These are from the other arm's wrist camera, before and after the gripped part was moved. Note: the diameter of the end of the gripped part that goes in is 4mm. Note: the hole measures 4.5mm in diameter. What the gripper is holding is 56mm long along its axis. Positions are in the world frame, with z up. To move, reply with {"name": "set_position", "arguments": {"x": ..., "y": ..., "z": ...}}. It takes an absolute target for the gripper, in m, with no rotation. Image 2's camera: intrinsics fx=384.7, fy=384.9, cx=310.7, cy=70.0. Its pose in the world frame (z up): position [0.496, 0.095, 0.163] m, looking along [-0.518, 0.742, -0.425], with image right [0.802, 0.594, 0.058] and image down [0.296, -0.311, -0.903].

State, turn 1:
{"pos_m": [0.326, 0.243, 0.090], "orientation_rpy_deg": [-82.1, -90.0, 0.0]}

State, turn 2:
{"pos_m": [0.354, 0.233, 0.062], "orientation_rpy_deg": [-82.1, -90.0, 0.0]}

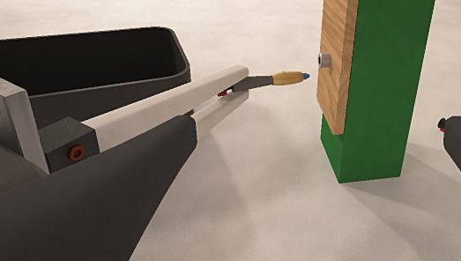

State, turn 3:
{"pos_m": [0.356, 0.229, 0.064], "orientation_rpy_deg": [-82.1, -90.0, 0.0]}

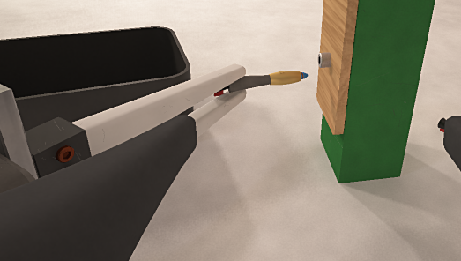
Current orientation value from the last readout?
[-82.1, -90.0, 0.0]

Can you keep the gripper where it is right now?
{"name": "set_position", "arguments": {"x": 0.356, "y": 0.229, "z": 0.064}}

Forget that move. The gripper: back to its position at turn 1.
{"name": "set_position", "arguments": {"x": 0.326, "y": 0.243, "z": 0.090}}
